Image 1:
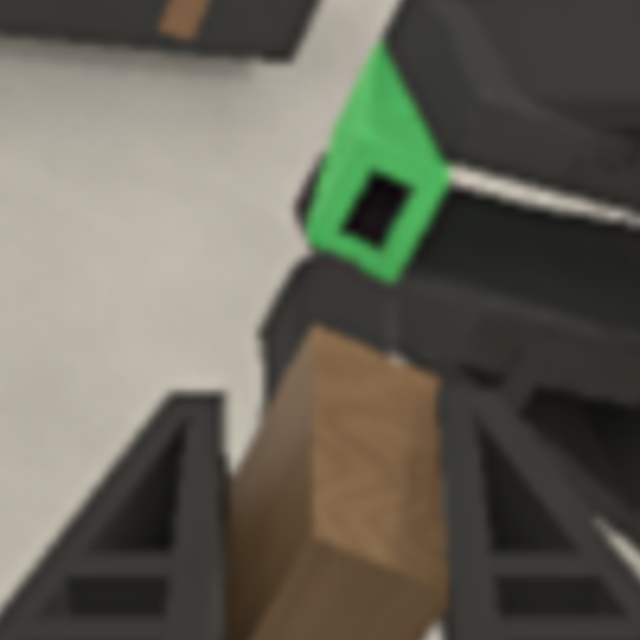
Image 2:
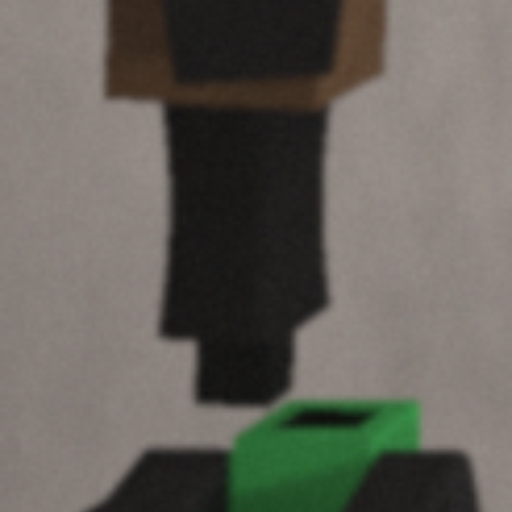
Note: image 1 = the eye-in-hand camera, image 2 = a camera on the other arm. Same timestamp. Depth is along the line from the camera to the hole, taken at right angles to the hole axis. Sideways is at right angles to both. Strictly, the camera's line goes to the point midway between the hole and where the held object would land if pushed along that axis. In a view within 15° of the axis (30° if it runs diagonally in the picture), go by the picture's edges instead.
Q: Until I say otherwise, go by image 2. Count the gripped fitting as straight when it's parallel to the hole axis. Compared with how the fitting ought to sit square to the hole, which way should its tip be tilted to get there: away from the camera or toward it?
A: Toward it

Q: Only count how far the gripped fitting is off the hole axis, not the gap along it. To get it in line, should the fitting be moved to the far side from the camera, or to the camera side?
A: To the camera side, 4 mm.

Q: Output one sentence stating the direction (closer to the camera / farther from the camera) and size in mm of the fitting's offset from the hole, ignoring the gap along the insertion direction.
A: The fitting is 4 mm farther from the camera.

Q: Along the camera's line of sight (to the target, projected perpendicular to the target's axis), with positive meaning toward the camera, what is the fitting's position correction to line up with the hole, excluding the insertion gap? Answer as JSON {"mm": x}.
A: {"mm": 4}

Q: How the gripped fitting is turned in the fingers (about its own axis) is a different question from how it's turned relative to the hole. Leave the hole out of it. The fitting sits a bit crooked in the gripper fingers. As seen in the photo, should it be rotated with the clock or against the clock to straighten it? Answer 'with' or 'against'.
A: against

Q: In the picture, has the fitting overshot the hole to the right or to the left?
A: It has overshot to the left.

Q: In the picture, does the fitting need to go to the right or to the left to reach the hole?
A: It needs to go to the right.
